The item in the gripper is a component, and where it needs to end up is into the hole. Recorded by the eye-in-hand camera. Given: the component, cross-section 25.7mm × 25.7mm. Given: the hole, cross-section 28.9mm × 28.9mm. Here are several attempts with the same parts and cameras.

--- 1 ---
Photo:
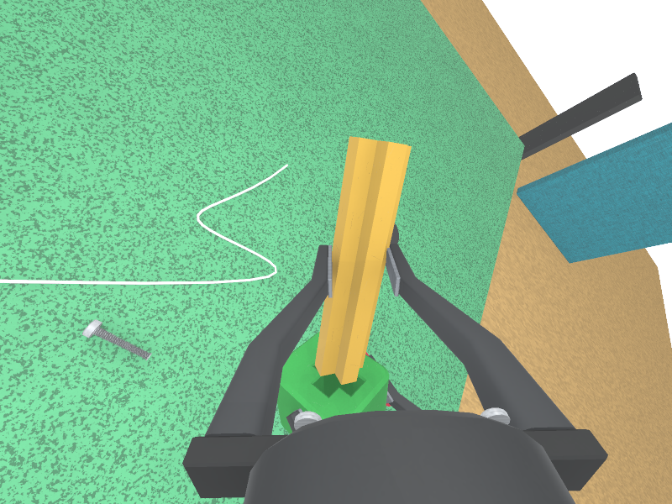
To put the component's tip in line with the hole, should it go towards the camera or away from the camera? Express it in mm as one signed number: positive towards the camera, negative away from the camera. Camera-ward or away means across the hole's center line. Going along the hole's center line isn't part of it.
-2
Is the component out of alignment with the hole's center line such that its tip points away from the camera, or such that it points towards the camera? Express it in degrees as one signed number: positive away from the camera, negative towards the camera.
-10
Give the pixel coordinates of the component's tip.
(338, 366)

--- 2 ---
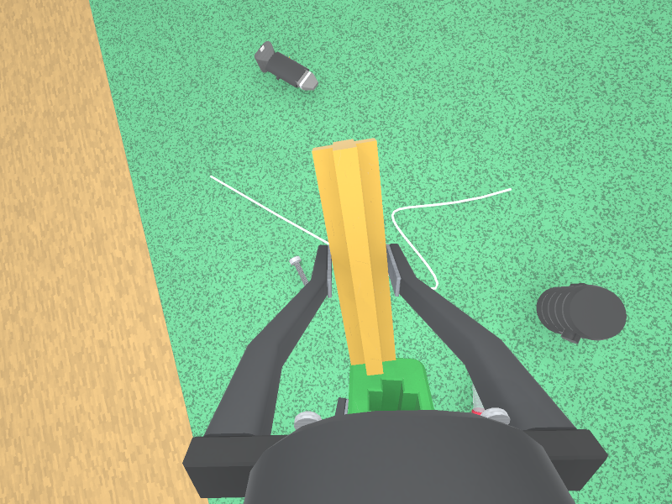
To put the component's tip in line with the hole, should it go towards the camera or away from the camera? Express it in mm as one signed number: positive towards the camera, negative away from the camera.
11
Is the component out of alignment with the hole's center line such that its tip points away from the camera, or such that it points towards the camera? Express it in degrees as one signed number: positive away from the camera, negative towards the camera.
-1
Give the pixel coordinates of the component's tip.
(372, 356)

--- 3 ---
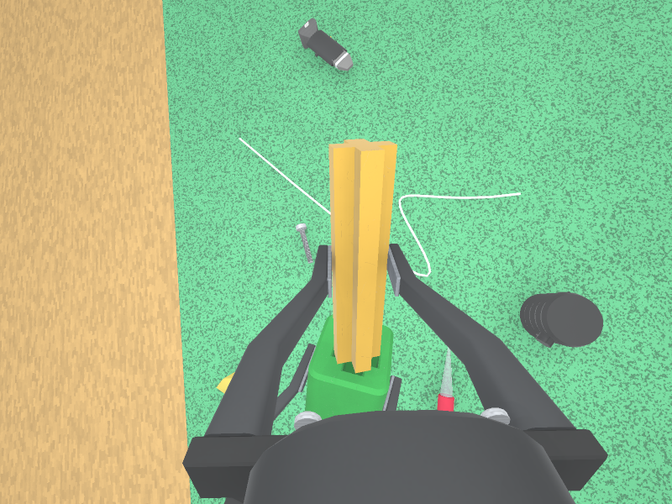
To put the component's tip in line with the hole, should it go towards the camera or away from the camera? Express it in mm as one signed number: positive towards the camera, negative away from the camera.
-9
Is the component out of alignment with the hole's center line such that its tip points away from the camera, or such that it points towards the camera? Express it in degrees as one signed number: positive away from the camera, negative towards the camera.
0
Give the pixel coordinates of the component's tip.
(356, 353)

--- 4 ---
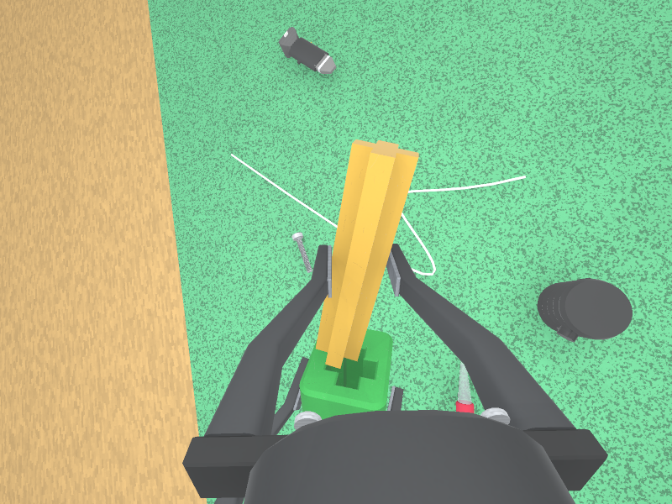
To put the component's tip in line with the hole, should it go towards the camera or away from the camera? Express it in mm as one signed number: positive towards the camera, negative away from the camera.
7
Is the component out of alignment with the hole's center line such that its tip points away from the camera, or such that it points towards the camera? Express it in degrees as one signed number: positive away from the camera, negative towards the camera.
2
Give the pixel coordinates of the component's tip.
(337, 349)
